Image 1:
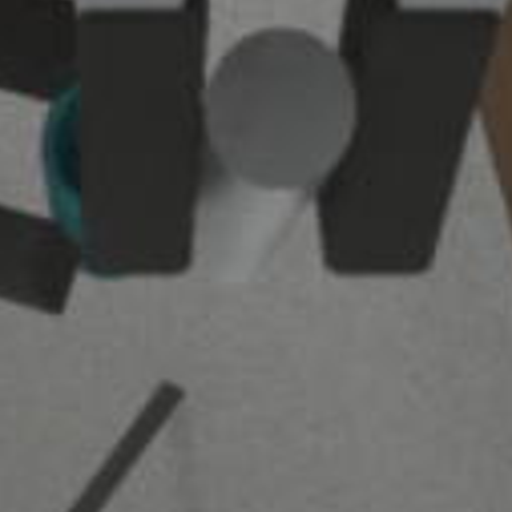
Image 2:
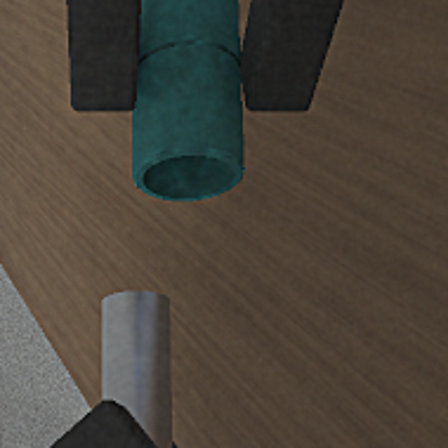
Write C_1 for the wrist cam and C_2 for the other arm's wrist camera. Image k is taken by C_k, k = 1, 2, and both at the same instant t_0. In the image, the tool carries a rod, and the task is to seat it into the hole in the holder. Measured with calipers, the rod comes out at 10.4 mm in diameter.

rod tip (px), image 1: (229, 228)
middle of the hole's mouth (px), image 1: (112, 147)
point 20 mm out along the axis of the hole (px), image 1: (114, 82)
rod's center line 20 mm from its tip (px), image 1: (253, 171)
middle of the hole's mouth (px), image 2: (188, 178)
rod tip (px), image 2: (136, 301)
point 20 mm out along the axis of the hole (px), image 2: (191, 318)
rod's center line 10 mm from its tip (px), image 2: (136, 365)
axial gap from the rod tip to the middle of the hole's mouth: 13.2 mm
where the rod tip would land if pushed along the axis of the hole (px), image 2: (135, 221)
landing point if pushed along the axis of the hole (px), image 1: (216, 256)
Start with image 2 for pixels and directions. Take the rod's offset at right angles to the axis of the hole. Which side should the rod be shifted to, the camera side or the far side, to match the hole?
The camera side, 13.5 mm.
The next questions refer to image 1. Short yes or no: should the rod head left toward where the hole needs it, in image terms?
Yes
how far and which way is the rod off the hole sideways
11.2 mm right
